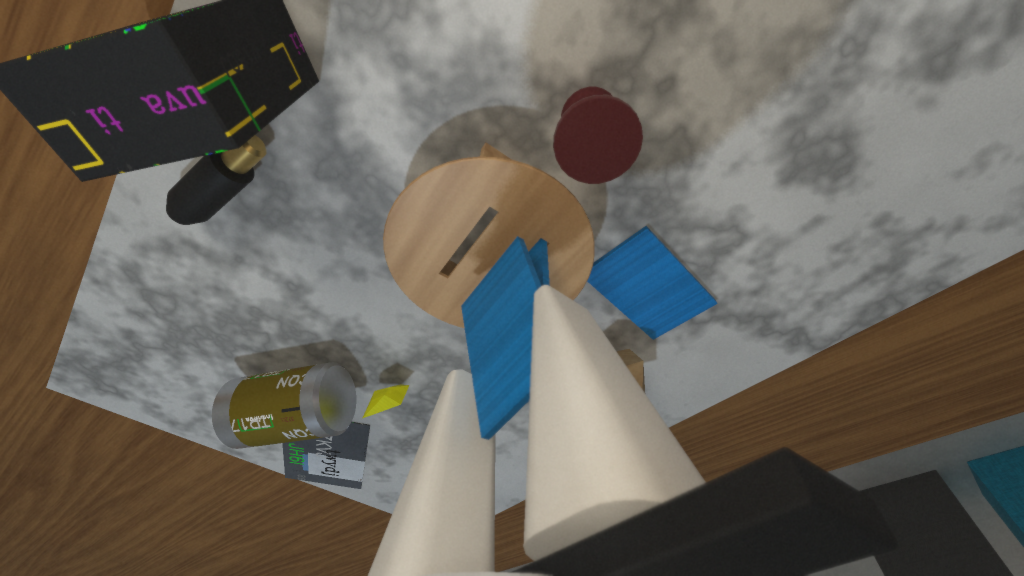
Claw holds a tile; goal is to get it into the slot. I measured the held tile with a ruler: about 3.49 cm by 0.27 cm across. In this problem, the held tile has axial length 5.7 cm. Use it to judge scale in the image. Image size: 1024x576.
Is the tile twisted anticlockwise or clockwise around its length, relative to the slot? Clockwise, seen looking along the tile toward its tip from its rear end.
clockwise
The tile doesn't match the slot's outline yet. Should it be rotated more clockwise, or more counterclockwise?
It should be rotated more counterclockwise.
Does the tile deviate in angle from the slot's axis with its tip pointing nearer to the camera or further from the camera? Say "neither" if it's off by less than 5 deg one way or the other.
neither
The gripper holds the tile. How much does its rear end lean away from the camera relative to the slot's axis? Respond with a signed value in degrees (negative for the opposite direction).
-3
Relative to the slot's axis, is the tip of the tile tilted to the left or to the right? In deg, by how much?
left, 12 deg
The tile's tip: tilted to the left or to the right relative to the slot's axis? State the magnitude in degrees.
left, 12 deg
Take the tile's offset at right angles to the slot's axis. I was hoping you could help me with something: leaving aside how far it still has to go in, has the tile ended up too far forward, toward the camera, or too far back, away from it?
back
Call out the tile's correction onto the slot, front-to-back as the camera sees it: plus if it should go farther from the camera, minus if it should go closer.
-3 mm
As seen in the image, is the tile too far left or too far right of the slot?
Too far right
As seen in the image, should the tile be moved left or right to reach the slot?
Left
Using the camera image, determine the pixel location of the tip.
(491, 273)
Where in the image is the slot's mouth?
(467, 244)
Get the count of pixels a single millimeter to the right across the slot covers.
2.7
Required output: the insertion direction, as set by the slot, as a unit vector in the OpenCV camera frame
[0.02, -0.64, 0.77]
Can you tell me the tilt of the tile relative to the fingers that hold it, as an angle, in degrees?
12 deg
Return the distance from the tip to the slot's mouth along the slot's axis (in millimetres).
11 mm
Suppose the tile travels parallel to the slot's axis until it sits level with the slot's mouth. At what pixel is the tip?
(492, 255)
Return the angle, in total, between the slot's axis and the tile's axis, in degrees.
12 deg
